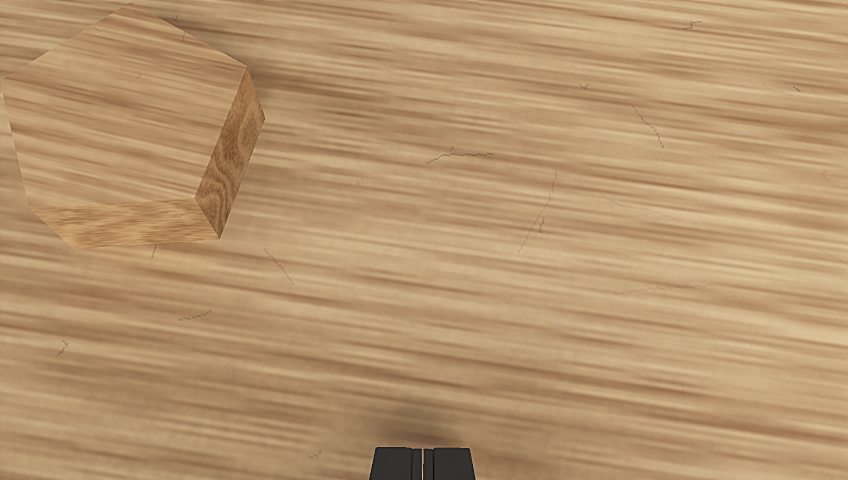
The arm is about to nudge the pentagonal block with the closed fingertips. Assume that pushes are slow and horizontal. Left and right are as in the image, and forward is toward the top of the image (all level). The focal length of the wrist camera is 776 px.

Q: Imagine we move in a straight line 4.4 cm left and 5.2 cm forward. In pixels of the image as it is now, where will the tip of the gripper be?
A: (173, 169)

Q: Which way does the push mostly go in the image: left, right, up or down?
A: up

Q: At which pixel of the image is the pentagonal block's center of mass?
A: (137, 133)

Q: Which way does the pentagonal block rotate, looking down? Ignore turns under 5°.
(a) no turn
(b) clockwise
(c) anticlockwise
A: a
